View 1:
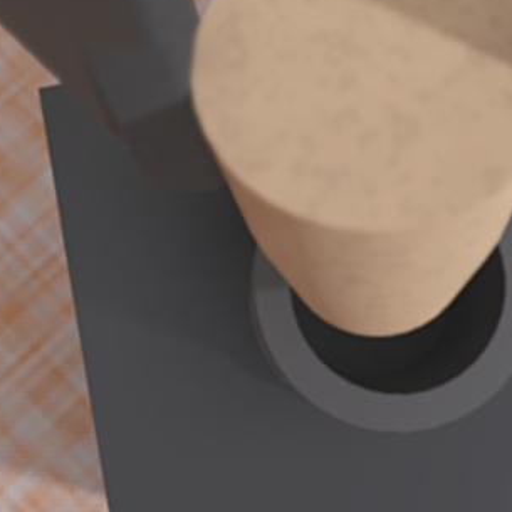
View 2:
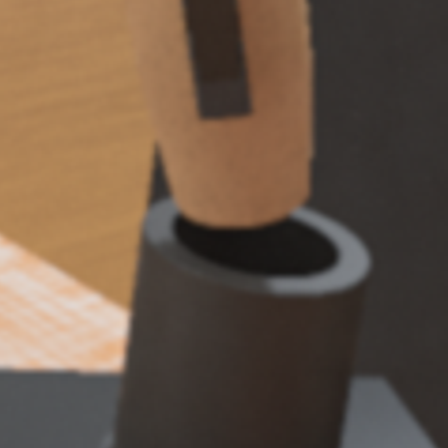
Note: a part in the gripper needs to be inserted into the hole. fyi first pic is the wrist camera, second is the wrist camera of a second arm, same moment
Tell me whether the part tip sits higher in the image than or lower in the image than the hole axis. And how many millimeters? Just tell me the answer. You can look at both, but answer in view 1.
Higher, 4 mm
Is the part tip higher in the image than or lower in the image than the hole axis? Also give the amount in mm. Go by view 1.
Higher, 4 mm
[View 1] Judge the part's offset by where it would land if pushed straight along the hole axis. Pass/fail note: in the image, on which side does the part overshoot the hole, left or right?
Left
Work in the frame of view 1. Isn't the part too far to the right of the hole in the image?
No
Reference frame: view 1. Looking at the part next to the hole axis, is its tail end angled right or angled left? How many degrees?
Left, 5.4°
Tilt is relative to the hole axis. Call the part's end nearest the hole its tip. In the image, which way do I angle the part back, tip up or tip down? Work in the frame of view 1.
Tip up
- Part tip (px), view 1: (377, 244)
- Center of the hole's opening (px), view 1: (399, 281)
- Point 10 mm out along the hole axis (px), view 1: (409, 277)
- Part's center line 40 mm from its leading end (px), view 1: (377, 77)
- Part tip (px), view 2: (241, 192)
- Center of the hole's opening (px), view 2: (255, 239)
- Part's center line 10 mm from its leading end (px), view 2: (233, 138)
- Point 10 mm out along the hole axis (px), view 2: (263, 184)
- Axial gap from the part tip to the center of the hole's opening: 10 mm
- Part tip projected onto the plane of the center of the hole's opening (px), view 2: (233, 246)
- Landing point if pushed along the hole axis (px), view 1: (370, 251)
